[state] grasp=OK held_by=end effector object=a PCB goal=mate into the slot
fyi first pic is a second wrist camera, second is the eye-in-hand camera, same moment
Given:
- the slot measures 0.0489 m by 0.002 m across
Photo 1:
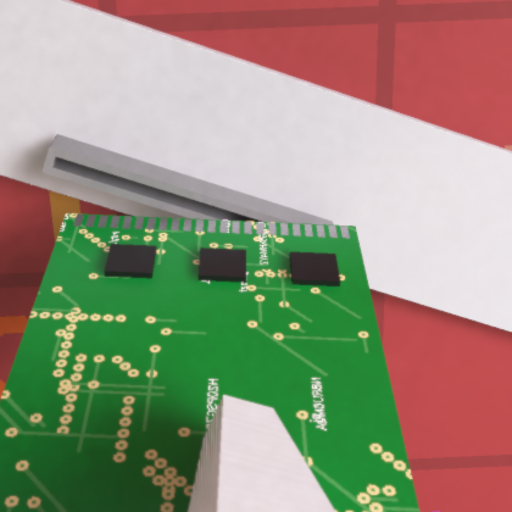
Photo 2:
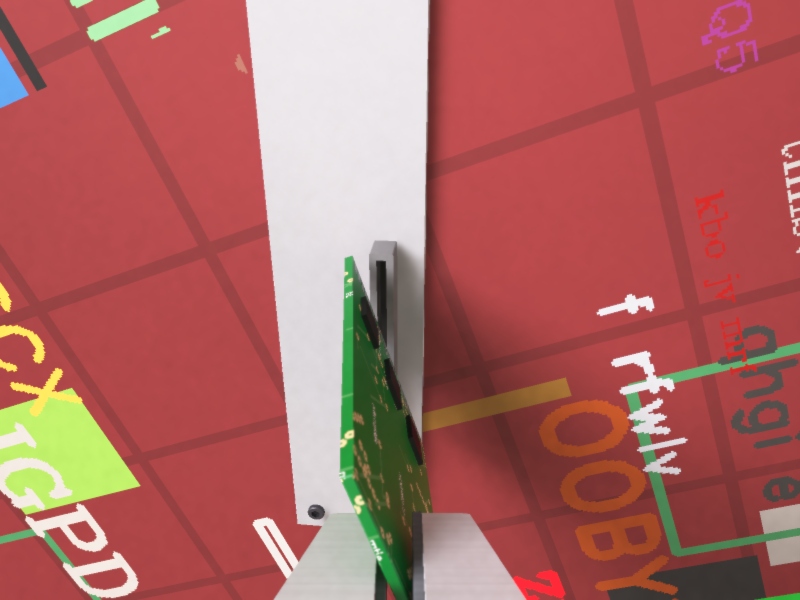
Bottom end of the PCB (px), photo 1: (210, 222)
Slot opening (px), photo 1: (194, 205)
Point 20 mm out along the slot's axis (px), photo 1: (193, 257)
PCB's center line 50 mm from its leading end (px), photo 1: (196, 460)
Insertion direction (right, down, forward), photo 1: [-0.02, -0.35, 0.94]
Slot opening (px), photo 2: (382, 365)
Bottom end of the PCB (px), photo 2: (386, 357)
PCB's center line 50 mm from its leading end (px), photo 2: (403, 543)
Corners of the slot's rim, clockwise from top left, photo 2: (376, 261), (386, 261), (388, 454), (380, 453)
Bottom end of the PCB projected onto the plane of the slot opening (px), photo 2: (388, 352)
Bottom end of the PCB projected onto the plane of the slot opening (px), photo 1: (210, 217)
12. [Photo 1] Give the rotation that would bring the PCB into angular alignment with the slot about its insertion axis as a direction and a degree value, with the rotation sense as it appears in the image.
clockwise 17 deg
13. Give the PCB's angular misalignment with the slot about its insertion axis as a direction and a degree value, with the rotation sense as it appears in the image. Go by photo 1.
anticlockwise 17 deg
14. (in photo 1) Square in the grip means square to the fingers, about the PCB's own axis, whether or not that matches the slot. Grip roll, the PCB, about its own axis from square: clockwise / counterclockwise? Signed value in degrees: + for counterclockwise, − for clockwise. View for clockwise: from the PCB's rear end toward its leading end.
17
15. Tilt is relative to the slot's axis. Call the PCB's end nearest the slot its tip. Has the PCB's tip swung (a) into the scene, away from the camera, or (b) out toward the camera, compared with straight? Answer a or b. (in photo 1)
b
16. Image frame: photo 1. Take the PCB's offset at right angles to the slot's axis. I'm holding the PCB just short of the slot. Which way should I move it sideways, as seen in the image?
Left.
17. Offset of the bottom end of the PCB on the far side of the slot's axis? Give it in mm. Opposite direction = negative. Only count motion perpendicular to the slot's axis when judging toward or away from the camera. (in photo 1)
2
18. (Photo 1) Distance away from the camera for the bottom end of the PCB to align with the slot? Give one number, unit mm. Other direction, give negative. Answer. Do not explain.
-2
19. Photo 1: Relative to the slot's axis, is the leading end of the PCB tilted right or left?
Right
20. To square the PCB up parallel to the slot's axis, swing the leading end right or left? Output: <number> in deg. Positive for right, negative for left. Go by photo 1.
-3
